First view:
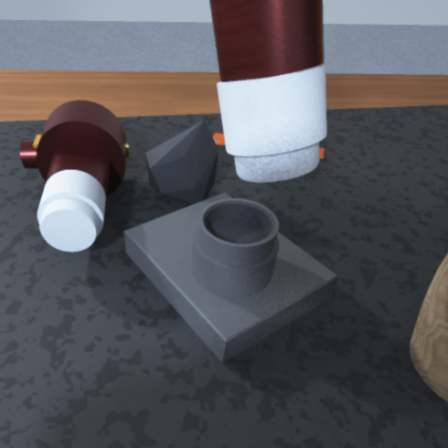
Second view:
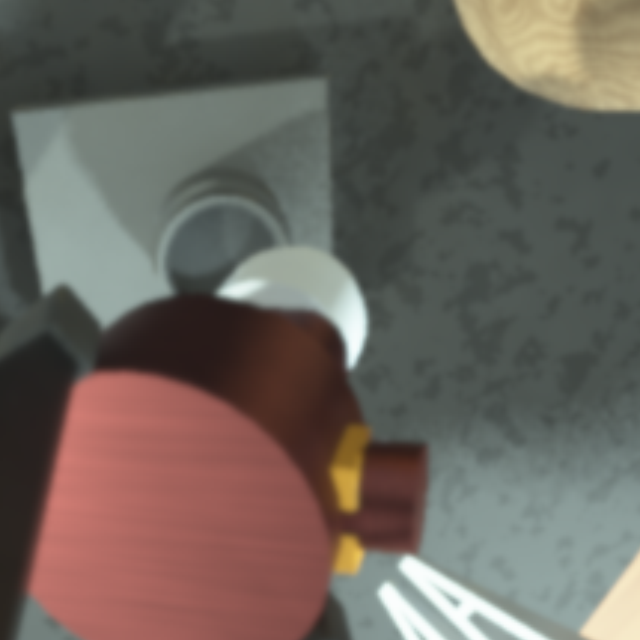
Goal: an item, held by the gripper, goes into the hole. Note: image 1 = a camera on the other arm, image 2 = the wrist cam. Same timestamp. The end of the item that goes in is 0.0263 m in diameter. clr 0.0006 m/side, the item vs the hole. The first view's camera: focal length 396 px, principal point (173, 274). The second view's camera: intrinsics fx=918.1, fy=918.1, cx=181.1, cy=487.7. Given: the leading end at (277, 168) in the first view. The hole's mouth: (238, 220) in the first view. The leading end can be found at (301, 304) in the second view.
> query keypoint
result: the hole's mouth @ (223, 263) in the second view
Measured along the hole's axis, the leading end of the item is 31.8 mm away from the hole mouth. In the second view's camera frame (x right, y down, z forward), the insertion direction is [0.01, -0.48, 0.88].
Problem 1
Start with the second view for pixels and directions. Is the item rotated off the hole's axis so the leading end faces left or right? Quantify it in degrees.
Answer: Right, 19.6°

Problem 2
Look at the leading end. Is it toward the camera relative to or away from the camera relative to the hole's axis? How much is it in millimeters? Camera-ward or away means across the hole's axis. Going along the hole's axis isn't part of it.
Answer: Away, 4.7 mm

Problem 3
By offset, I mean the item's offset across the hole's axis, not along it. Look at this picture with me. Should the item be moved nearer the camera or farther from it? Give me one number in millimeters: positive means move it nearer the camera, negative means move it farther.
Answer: +4.7 mm
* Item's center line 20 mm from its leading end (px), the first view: (271, 104)
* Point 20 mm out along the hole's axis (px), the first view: (245, 177)
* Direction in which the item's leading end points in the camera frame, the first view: [0.21, 0.85, 0.48]
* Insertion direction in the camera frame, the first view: [-0.01, 0.71, 0.70]
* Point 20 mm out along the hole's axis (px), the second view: (226, 286)
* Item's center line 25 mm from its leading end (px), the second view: (272, 350)
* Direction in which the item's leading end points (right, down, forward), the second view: [0.33, -0.52, 0.79]
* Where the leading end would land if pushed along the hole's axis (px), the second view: (287, 265)
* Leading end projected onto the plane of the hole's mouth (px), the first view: (261, 243)

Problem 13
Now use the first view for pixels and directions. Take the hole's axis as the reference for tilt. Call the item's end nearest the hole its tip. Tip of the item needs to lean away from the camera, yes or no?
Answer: Yes
